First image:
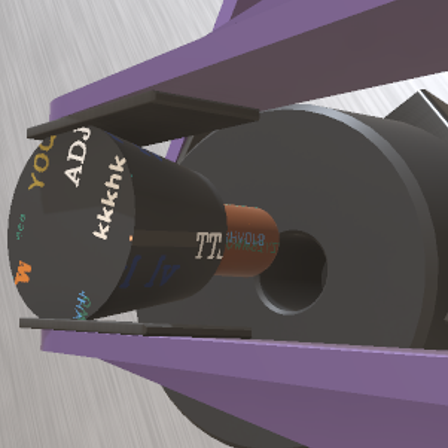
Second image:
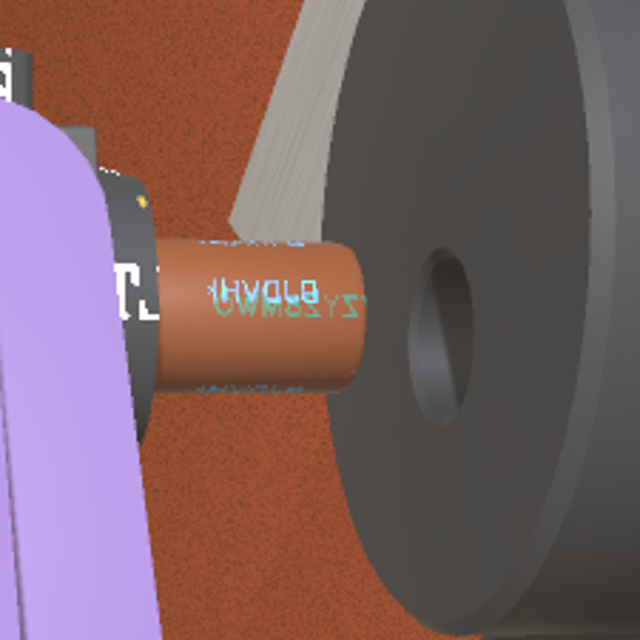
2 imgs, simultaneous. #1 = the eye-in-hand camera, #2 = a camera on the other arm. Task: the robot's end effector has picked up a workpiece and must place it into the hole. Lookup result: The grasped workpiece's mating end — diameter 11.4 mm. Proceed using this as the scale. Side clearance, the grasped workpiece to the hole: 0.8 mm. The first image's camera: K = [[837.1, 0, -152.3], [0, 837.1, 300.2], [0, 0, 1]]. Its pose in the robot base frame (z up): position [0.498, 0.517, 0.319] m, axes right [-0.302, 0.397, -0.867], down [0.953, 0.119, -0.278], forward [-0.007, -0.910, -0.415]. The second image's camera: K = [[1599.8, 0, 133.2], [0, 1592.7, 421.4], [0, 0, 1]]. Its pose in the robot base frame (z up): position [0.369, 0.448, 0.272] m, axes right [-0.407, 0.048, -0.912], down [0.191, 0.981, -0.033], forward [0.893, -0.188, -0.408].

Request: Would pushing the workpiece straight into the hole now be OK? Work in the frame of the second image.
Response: Not yet. Move the workpiece 1.4 mm down in the image and 4.1 mm away from the camera. Then guide it straight in.
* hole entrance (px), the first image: (289, 272)
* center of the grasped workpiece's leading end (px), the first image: (250, 242)
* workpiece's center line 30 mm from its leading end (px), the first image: (102, 228)
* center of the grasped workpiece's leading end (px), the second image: (342, 318)
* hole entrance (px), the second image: (439, 337)
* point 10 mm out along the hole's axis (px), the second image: (317, 336)
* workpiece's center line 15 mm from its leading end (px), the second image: (146, 316)
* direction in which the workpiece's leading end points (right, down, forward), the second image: [0.98, 0.00, 0.18]
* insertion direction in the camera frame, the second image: [0.98, 0.00, 0.18]
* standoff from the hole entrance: 9.3 mm
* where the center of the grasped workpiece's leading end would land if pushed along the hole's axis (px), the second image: (459, 319)
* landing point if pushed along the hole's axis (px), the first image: (291, 246)

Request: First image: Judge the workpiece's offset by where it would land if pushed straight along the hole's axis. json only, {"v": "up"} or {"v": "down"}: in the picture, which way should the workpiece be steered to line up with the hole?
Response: {"v": "down"}
